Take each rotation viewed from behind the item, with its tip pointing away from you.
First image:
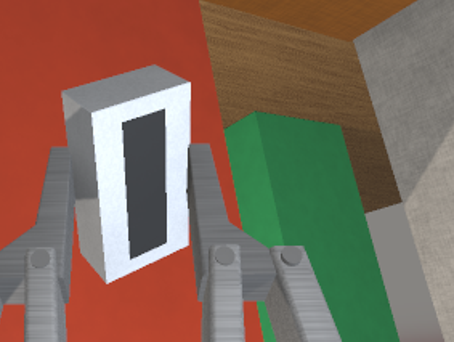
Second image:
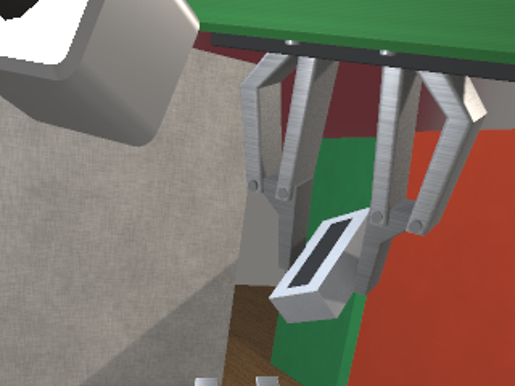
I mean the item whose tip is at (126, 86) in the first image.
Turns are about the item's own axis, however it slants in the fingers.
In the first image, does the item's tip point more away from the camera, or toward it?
toward
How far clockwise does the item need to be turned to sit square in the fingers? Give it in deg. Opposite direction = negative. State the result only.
-32
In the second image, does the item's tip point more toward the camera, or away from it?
toward
